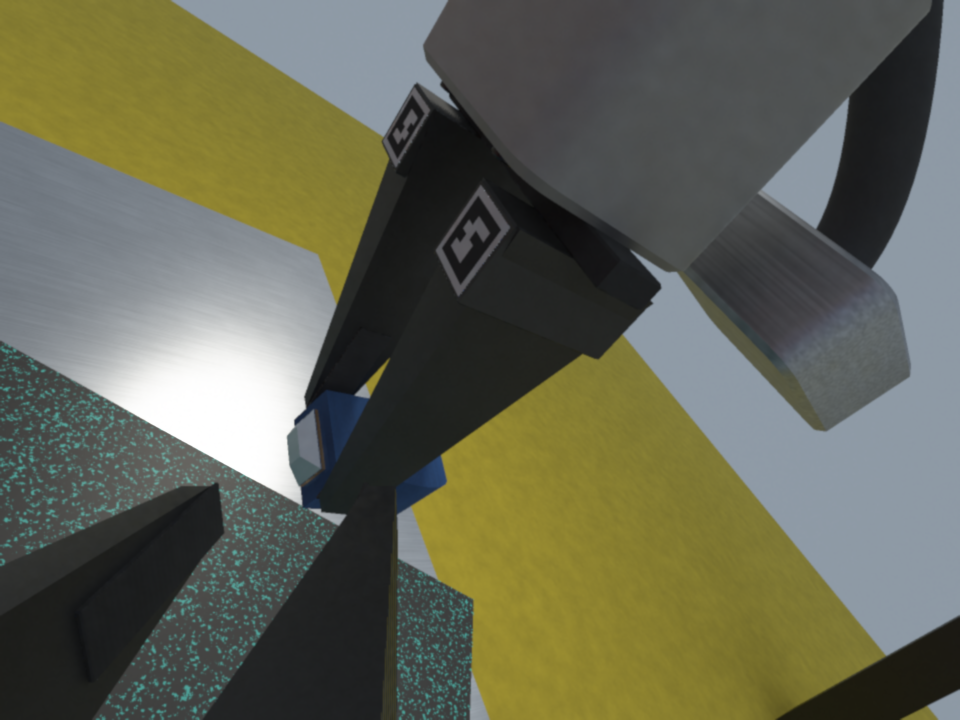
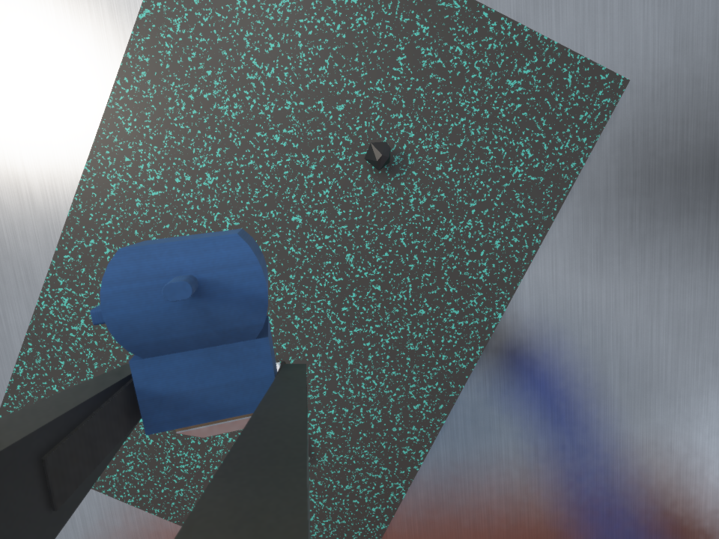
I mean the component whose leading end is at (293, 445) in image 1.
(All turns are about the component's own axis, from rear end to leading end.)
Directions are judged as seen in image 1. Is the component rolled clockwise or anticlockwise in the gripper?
clockwise
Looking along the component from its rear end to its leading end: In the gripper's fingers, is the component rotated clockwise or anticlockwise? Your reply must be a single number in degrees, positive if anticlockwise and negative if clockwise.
+13
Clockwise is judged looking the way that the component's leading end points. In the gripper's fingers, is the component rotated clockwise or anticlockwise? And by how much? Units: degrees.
anticlockwise, 13°
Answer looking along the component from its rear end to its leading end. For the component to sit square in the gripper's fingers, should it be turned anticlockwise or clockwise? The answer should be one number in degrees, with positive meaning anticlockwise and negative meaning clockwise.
-13
